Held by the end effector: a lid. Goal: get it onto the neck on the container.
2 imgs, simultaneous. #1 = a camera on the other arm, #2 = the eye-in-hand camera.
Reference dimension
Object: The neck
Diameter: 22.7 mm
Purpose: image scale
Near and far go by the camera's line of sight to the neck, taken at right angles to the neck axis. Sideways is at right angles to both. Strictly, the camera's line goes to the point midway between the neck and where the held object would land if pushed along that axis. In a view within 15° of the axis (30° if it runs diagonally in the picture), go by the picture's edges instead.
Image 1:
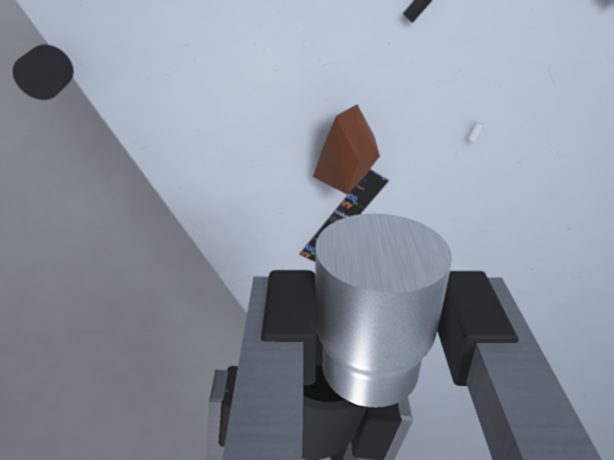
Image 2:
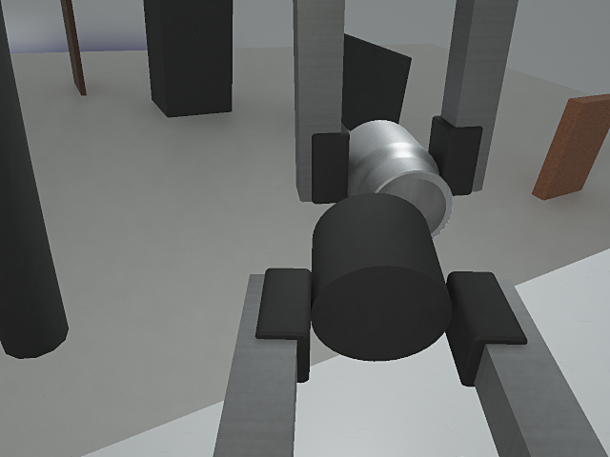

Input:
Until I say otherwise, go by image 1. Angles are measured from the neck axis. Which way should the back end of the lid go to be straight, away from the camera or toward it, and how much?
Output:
Toward the camera, 6 degrees.

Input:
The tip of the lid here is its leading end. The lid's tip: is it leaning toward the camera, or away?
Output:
toward

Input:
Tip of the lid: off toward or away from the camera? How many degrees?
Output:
Toward, 6°

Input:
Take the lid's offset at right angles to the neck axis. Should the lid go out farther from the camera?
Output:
No

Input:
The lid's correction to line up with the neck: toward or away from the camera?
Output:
Toward

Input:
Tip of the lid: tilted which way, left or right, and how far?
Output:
9° to the right

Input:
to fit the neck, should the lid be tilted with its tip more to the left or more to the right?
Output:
left

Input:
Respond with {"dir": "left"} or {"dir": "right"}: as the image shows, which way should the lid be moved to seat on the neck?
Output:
{"dir": "right"}
